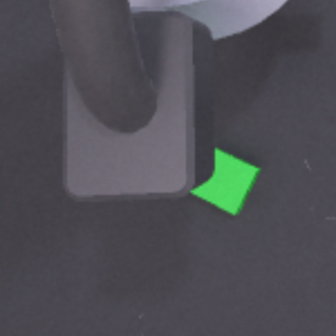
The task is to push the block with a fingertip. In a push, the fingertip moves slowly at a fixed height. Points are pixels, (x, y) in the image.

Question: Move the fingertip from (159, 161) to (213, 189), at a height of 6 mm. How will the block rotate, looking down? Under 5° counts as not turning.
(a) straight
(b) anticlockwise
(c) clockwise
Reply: b
